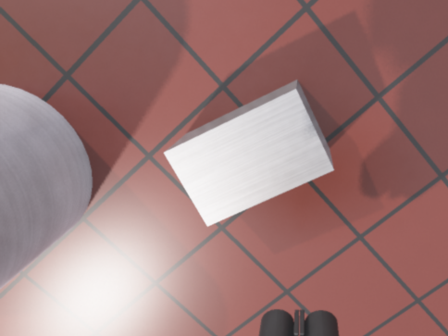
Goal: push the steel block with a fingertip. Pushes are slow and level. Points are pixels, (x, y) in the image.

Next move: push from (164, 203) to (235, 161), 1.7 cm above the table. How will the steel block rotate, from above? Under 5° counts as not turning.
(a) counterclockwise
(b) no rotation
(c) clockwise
b
